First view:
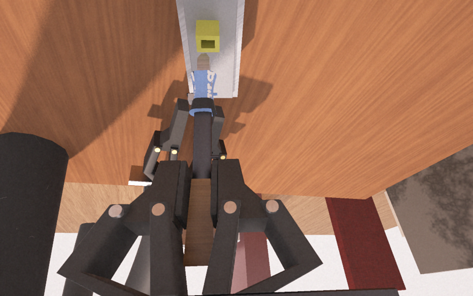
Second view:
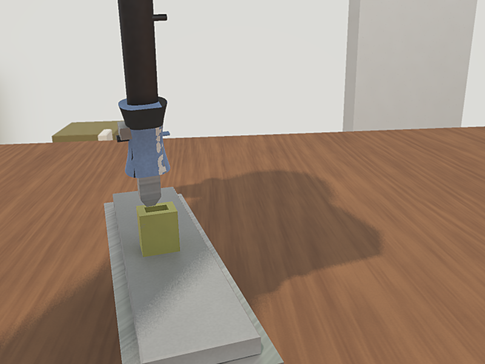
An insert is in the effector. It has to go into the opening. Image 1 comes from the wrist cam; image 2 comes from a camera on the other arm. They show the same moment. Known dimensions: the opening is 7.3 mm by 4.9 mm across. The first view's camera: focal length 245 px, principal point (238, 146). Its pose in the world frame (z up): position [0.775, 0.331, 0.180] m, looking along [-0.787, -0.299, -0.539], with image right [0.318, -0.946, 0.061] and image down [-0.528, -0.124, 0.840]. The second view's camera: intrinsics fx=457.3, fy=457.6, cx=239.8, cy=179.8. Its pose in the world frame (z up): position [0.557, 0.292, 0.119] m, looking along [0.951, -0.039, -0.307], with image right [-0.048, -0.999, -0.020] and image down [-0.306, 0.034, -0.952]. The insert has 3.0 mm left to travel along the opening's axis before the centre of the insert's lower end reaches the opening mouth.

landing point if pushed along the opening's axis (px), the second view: (151, 213)
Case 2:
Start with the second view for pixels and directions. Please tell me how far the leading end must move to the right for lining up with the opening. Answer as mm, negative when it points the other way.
2
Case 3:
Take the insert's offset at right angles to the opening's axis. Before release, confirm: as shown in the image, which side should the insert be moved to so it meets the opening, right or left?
Right
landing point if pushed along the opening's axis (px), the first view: (204, 50)
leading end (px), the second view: (150, 204)
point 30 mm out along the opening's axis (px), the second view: (148, 117)
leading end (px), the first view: (204, 54)
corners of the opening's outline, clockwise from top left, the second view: (144, 207), (166, 204), (168, 209), (146, 212)
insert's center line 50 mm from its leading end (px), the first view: (202, 143)
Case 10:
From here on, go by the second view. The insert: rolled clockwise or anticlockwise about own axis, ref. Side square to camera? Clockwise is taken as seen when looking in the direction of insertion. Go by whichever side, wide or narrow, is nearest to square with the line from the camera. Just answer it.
anticlockwise
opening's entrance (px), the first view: (207, 44)
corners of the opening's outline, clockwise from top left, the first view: (200, 39), (214, 40), (215, 48), (201, 48)
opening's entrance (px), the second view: (156, 208)
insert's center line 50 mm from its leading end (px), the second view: (138, 45)
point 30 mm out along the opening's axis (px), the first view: (207, 84)
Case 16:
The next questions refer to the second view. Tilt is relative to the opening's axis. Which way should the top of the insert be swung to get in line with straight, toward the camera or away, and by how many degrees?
Away from the camera, 14°
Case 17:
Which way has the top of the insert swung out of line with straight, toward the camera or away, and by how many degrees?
Toward the camera, 14°
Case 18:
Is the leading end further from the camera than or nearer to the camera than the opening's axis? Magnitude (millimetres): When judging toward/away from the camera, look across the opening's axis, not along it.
nearer, 4 mm
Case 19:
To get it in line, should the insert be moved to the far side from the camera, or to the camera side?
To the far side from the camera, 4 mm.
